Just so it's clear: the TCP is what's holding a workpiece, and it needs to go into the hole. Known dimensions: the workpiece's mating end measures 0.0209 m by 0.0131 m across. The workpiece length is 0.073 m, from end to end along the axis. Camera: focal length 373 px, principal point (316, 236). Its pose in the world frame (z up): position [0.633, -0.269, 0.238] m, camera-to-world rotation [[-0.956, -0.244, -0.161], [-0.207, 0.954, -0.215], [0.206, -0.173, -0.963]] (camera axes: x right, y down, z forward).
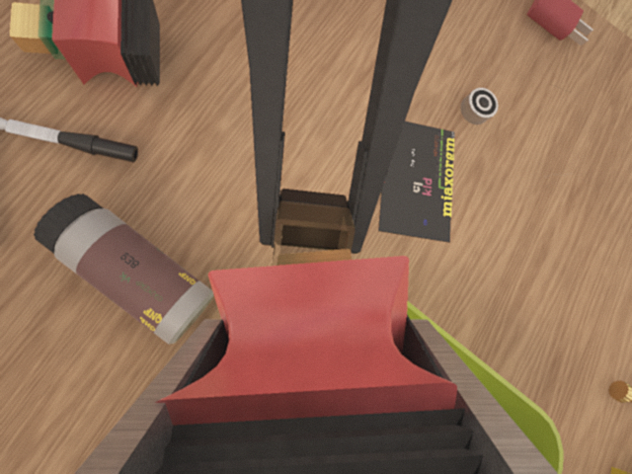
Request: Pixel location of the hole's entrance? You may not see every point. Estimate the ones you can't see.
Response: (312, 247)

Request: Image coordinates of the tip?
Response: (316, 269)

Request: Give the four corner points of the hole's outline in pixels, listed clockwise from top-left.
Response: (282, 225), (347, 232), (341, 268), (279, 262)

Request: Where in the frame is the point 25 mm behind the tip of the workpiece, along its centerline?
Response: (316, 329)

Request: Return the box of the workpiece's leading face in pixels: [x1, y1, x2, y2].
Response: [280, 248, 350, 287]

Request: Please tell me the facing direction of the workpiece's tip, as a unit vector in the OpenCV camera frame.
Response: [0.00, -0.51, 0.86]

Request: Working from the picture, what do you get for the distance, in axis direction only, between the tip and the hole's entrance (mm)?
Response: 21 mm

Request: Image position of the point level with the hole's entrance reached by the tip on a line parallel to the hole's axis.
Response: (314, 236)

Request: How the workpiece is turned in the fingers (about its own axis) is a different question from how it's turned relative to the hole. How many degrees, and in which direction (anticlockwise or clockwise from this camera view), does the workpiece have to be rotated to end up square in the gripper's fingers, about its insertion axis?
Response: 5°, clockwise

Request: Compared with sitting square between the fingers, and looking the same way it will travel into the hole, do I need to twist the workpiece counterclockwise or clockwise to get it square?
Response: clockwise

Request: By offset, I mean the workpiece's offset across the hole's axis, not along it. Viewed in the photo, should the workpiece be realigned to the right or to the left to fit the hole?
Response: Left

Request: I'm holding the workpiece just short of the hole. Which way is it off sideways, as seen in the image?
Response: Right.

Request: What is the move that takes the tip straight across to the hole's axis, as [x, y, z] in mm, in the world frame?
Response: [-0.8, 3.4, -2.7]

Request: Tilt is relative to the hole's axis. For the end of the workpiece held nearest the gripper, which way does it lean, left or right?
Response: left

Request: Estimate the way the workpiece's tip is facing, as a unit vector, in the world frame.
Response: [-0.01, -0.67, -0.74]

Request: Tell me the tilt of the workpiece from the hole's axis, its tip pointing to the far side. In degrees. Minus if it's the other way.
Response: -3

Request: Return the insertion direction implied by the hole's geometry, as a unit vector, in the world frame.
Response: [0.00, -0.63, -0.78]

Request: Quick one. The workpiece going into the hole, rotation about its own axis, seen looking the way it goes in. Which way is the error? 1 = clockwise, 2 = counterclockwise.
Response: 2

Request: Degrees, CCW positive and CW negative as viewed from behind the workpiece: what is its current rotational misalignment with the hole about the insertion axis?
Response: 13°

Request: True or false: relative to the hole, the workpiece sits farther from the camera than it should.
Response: False

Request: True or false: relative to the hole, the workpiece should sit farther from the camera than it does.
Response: True

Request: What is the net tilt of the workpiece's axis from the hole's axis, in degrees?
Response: 4°
